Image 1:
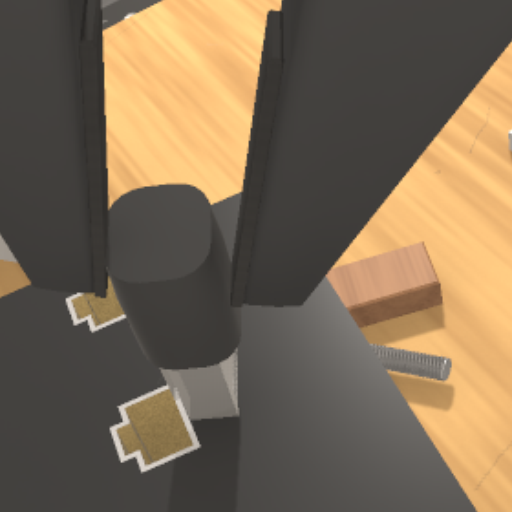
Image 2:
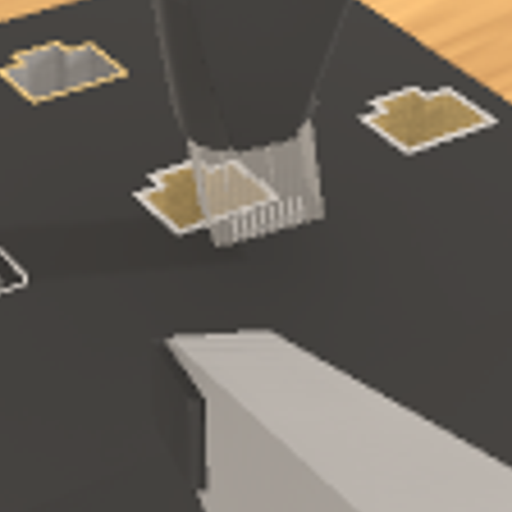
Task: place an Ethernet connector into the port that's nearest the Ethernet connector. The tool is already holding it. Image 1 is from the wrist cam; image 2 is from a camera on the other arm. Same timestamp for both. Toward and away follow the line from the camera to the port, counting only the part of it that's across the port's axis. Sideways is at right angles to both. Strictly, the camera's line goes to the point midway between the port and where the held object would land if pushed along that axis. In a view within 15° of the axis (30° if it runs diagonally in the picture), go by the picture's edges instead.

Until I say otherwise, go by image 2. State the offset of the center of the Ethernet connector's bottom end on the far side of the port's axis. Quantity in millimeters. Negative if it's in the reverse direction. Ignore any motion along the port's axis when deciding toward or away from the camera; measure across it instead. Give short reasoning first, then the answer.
Image 2: lower end at (261, 213), port at (207, 196)
Image 1: lower end at (214, 381), port at (158, 426)
Let g be the gap along the axis, d the offset away from image 2's camera, and s the offset to the right in image 2
s ≈ 5.9 mm
In image 2 it looks -1.3 mm out along the axis: 0.82 g + 0.57 d - 0.01 s = -1.3
In image 1 it looks 9.7 mm across the axis (right is positive): -0.73 d + 0.68 s = 9.7
Solving: g = 3.9 mm, d = -7.8 mm
So: -7.8
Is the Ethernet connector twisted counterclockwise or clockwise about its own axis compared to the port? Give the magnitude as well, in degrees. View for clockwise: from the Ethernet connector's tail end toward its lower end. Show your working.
Across its lower end, its midline runs from (208, 228) to (314, 198)
Matched to the port, that would run from (216, 240) to (305, 186)
So it's rolled about 21° clockwise
So: Clockwise, 21°
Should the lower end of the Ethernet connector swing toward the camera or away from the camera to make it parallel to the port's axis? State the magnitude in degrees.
Toward, 10°
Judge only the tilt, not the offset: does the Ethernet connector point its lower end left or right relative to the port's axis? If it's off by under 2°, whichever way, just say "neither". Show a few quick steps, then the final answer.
Lower end at (261, 213)
10 mm back along its center line: (250, 142)
If it were straight, that would be at (269, 133)
The difference has a component of 18.6 px left
At about 9.9 px/mm, that's 18.6 / 9.9 = 1.9 mm
Its tail end leans asin(1.9 / 10) = 11° that way, so its lower end points right
So: Right
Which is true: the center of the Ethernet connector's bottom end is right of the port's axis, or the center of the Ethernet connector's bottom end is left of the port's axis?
Right
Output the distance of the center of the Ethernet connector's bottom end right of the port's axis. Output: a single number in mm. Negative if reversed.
5.9
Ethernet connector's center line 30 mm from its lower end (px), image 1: (164, 250)
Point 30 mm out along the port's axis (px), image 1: (76, 267)
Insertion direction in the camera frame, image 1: [0.25, 0.59, 0.77]
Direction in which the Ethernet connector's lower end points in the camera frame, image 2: [0.18, 0.72, 0.67]
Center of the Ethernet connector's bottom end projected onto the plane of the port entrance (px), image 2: (258, 242)
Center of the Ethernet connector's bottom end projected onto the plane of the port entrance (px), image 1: (221, 399)
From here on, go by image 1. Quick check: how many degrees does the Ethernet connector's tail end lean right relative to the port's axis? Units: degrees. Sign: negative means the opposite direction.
0
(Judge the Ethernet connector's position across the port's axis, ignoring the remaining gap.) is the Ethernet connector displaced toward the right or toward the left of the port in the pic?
toward the right
